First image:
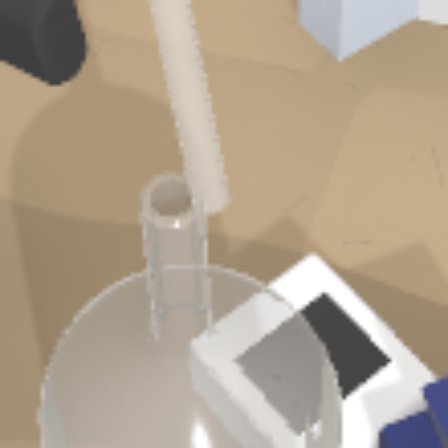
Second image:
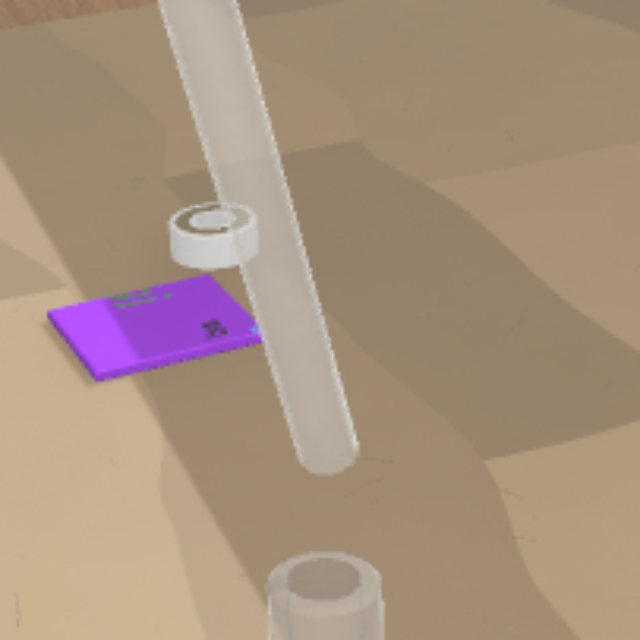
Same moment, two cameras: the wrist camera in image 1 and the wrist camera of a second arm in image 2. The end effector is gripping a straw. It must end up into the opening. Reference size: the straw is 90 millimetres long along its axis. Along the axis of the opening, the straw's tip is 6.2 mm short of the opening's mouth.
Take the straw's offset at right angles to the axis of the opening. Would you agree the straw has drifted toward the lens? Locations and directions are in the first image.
Yes
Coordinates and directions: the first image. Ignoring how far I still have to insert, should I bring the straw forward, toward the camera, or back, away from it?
I should bring it back.
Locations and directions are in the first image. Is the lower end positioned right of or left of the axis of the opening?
right
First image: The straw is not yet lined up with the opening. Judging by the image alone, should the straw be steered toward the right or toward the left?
Toward the left
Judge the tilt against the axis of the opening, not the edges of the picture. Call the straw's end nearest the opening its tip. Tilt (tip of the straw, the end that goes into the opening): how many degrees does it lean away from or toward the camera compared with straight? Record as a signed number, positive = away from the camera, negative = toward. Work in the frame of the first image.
-19°
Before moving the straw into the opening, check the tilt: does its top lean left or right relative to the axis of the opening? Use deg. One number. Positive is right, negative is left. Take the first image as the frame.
-7
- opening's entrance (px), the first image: [171, 198]
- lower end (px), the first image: [211, 201]
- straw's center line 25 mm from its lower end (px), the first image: [172, 13]
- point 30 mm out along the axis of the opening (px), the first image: [157, 33]
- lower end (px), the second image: [328, 452]
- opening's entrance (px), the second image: [323, 579]
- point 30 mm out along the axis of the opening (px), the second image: [304, 176]
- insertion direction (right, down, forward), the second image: [0.10, 0.89, 0.44]
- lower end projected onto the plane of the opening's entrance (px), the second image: [331, 526]
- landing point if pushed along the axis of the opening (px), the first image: [212, 231]
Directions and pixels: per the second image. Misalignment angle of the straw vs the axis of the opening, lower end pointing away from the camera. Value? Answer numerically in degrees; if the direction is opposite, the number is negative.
17
